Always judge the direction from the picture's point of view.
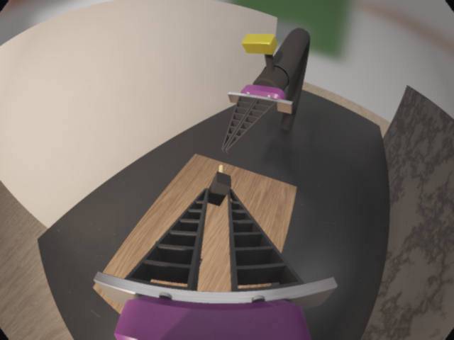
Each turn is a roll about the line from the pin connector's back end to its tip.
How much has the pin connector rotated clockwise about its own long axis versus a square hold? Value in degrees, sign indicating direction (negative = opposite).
+23
